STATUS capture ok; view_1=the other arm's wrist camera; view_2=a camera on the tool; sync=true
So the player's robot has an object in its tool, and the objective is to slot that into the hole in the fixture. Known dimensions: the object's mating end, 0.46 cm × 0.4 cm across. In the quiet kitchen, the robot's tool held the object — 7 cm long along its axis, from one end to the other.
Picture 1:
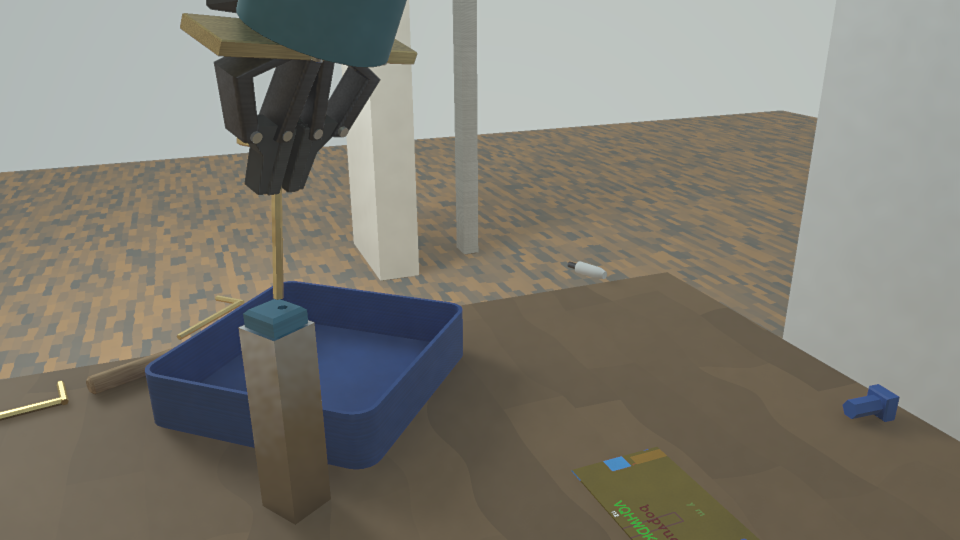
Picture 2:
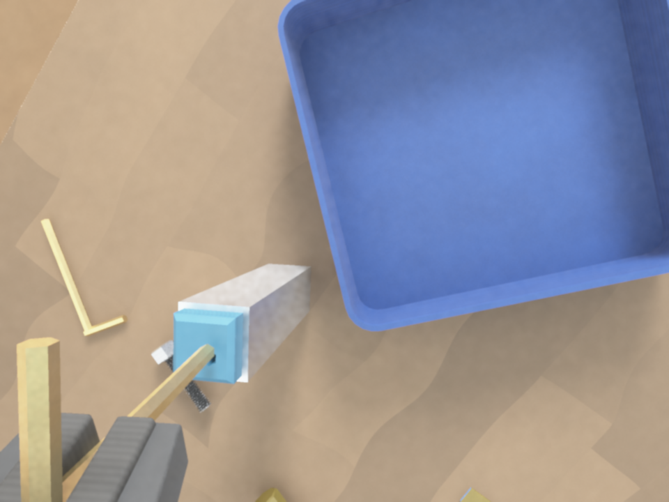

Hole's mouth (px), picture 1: (282, 307)
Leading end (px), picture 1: (278, 298)
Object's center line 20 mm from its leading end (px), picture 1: (277, 255)
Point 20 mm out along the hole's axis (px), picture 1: (277, 265)
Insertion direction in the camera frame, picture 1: [0.00, 0.93, 0.36]
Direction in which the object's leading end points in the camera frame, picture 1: [-0.06, 0.96, 0.27]
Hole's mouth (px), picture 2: (209, 358)
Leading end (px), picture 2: (207, 351)
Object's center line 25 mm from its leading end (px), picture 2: (172, 386)
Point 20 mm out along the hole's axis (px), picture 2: (175, 385)
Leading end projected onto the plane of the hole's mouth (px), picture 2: (212, 347)
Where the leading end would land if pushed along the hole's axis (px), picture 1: (279, 304)

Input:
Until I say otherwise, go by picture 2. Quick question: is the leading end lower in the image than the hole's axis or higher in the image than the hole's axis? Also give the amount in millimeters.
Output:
3.2 mm higher

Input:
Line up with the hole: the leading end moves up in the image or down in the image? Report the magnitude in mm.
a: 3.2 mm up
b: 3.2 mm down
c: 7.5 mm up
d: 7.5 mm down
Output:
b

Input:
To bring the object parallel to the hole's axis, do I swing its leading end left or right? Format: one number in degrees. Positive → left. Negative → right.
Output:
-6

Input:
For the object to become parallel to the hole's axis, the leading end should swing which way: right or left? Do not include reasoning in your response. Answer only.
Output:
Right

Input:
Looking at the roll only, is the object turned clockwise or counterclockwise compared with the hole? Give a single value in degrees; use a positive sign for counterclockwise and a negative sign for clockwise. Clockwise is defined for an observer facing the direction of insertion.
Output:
0

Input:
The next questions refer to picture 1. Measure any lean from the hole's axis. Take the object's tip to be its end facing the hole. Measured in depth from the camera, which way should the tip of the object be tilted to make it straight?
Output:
Away from the camera

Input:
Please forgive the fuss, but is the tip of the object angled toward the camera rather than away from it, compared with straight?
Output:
Yes
